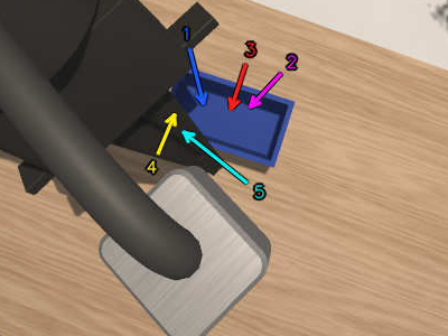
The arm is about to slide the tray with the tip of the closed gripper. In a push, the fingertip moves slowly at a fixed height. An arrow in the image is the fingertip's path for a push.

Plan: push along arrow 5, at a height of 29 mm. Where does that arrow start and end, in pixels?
From [246, 182] to [183, 132]

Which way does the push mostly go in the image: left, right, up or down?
left

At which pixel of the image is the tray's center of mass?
[229, 115]

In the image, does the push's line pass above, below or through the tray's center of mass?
Below it

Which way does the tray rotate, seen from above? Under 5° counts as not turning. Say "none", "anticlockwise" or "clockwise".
clockwise
